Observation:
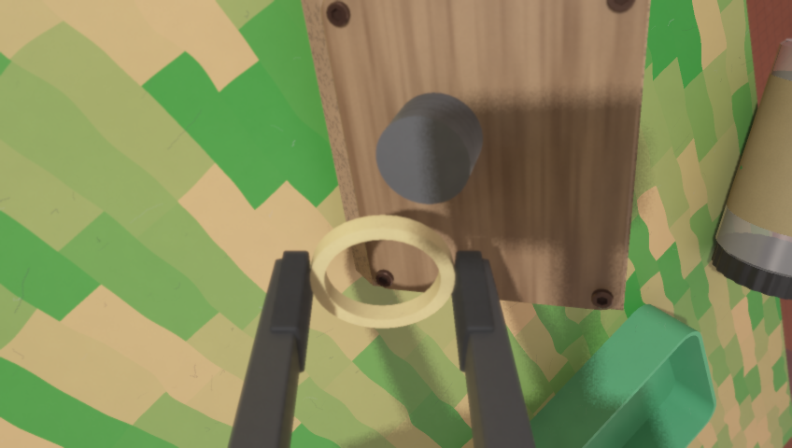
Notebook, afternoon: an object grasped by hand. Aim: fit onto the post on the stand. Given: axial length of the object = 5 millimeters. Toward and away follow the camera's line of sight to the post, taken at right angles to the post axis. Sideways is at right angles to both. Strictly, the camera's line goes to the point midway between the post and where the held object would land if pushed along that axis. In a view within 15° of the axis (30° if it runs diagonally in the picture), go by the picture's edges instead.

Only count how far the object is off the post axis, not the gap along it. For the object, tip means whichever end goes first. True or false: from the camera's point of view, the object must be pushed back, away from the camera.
False

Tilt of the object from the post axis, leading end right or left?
left

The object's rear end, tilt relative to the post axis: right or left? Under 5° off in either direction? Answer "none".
right
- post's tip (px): (422, 162)
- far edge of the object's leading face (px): (357, 310)
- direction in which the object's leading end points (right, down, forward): [-0.02, -0.66, 0.75]
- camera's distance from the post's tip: 15.0 cm
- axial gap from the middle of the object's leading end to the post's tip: 18.5 mm
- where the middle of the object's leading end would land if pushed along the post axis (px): (404, 227)
